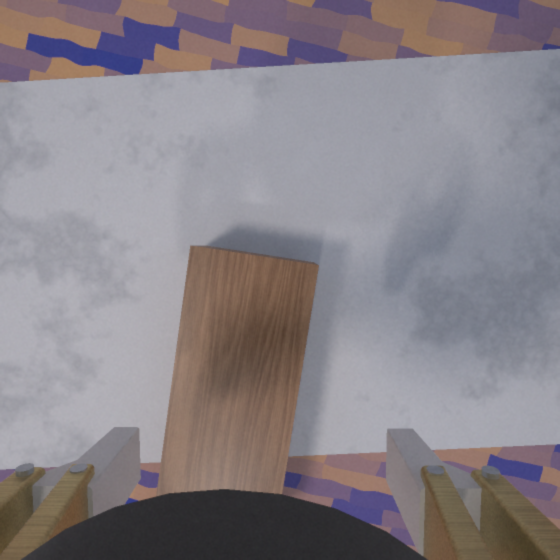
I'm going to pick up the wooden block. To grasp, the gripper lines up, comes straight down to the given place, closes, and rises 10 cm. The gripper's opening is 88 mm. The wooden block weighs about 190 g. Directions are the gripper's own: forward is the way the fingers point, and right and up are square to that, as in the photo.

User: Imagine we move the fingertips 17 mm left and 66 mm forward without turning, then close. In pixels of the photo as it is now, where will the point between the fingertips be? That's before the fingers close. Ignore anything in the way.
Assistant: [236, 390]

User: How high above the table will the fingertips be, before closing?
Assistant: 20 mm

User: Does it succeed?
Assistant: Yes

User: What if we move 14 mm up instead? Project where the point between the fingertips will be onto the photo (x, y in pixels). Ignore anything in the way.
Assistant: [262, 416]

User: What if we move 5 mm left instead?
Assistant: [247, 454]

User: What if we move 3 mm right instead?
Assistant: [271, 454]

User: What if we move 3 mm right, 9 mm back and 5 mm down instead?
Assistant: [271, 481]
